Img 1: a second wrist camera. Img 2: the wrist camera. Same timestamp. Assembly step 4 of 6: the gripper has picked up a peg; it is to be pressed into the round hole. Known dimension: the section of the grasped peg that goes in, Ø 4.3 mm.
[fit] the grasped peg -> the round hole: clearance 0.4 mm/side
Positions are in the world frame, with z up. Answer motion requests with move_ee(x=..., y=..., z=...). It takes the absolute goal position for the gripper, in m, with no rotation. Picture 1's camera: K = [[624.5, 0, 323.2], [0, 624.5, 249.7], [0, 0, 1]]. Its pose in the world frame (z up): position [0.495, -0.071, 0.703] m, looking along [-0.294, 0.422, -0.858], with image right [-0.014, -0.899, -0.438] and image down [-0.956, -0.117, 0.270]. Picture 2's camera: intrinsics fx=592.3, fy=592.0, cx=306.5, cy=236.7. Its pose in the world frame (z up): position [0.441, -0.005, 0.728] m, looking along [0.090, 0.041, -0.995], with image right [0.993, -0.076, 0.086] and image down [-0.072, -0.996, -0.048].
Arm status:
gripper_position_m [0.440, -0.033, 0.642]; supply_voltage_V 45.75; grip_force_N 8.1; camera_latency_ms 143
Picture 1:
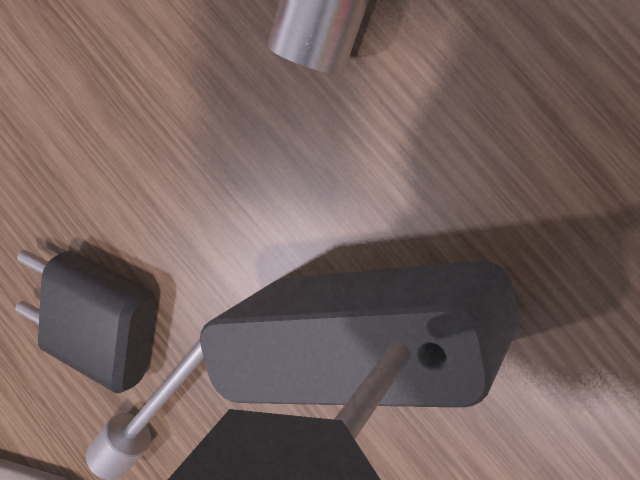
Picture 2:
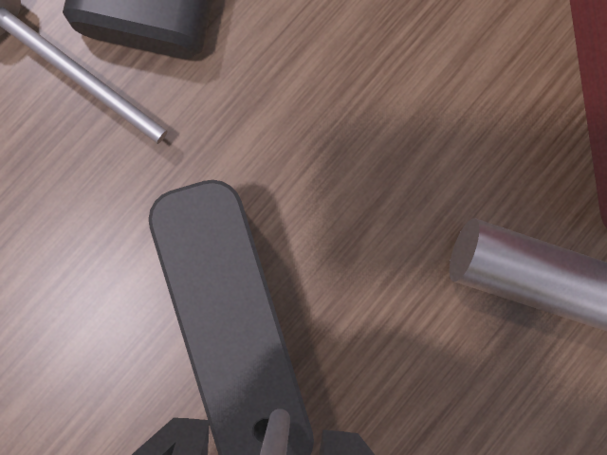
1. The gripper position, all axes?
[0.440, -0.033, 0.642]

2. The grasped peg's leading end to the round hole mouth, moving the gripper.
move_ee(x=0.437, y=-0.037, z=0.635)
